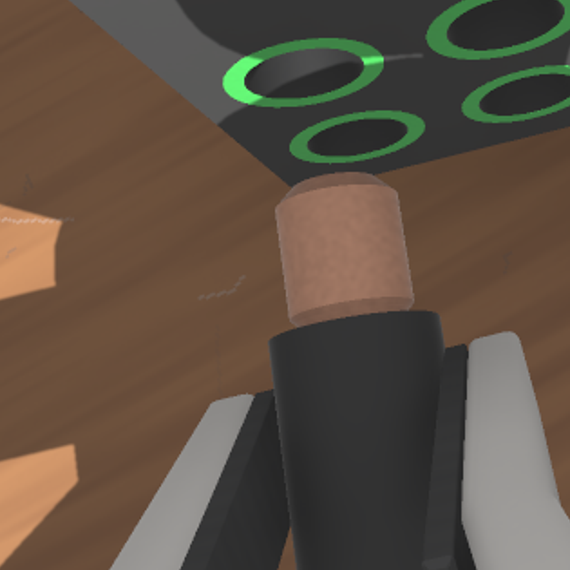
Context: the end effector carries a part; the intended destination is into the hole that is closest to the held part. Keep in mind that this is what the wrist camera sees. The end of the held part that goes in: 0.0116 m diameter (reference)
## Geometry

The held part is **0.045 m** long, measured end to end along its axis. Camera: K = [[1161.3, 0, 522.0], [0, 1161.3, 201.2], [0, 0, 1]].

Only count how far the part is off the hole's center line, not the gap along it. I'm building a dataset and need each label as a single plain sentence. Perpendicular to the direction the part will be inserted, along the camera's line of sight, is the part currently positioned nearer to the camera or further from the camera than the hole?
It is positioned nearer to the camera.

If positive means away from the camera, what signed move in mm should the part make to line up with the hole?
+2 mm

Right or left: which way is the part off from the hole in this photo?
It's off to the right.

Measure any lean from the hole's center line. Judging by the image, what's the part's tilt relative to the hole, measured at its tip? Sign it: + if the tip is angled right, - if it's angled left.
2°

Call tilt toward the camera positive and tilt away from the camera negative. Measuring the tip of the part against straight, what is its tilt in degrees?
+2°

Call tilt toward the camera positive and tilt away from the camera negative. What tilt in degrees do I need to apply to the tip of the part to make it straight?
-2°
